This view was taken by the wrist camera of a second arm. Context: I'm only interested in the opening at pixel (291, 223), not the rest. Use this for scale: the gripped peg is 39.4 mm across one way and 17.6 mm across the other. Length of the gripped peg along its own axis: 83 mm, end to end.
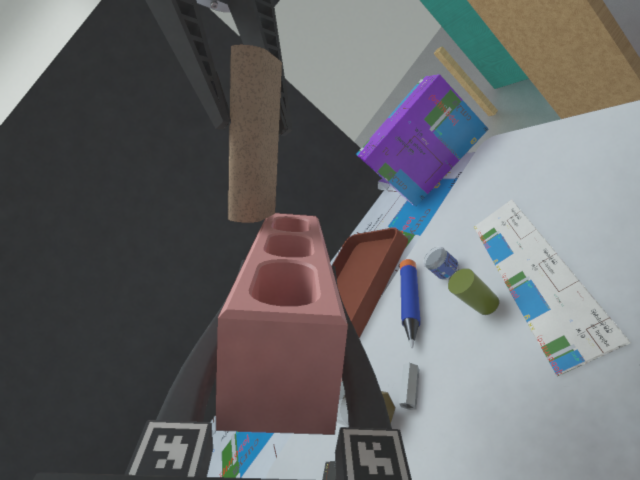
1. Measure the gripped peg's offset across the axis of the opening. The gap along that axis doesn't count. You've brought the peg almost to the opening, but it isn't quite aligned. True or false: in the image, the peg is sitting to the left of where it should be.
True
